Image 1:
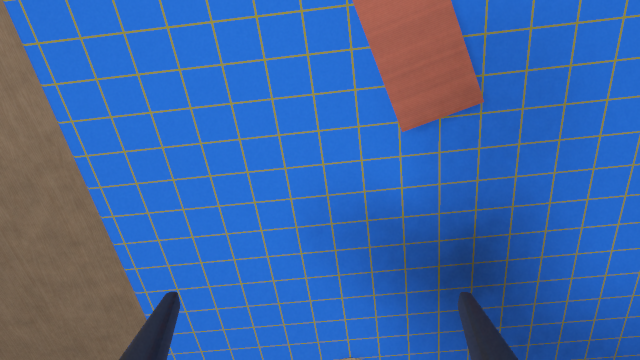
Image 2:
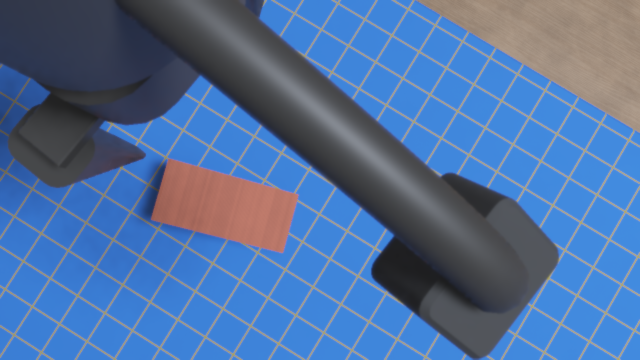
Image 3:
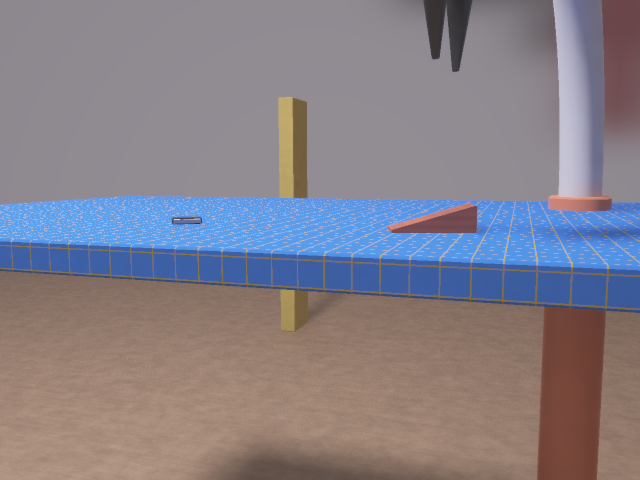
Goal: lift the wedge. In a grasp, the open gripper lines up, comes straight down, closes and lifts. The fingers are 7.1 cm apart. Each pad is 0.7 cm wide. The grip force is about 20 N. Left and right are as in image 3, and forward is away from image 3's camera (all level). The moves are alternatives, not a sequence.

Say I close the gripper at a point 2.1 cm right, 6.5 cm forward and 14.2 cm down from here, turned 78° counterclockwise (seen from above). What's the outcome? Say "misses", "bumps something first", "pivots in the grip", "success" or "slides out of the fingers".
slides out of the fingers

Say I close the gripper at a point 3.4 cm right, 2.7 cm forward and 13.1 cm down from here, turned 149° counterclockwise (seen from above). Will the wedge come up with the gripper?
No.

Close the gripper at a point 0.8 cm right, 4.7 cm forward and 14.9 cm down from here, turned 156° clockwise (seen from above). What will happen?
It's held firmly, and lifts cleanly.

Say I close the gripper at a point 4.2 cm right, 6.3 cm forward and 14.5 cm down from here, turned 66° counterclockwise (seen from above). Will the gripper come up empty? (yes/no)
yes

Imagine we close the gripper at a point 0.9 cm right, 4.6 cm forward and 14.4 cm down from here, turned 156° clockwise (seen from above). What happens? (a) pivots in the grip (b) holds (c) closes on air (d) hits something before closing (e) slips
b

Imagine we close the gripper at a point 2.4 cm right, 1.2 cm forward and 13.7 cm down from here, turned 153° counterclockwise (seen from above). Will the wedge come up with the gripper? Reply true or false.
false
